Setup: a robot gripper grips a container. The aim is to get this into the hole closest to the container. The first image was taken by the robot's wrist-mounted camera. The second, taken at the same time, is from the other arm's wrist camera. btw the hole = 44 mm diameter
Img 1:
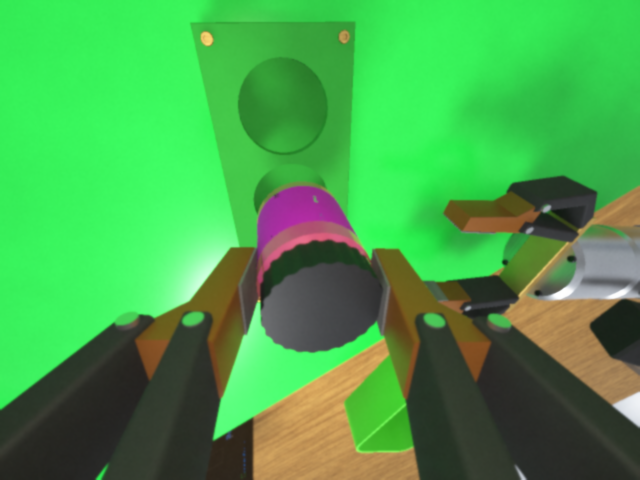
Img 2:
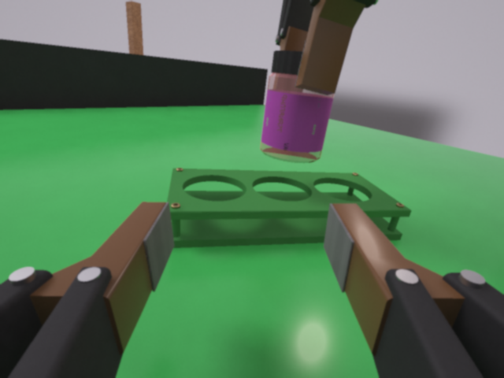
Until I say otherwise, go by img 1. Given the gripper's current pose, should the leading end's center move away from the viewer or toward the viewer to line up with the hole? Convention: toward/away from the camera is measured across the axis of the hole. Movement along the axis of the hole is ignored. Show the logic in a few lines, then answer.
Img 1: leading end at (299, 219), hole at (291, 200)
Img 2: leading end at (289, 154), hole at (281, 187)
Let g be the gap along the axis, d the offset away from img 1's camera, and s the offset to the right in img 1
s ≈ 1.1 mm
In img 1 it looks 10.2 mm out along the axis: 0.44 g + 0.9 d - 0.01 s = 10.2
In img 2 it looks 23.5 mm out along the axis: 0.92 g - 0.2 d - 0.33 s = 23.5
Solving: g = 25.7 mm, d = -1.2 mm
Answer: Away
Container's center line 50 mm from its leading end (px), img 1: (317, 286)
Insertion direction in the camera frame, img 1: [-0.20, -0.53, 0.82]
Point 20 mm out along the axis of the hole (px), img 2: (286, 161)
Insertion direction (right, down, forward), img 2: [-0.10, 0.91, 0.40]
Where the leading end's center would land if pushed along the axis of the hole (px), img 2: (284, 188)
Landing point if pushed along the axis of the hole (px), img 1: (293, 198)
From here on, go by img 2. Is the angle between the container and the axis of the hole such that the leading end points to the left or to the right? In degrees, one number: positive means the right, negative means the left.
0
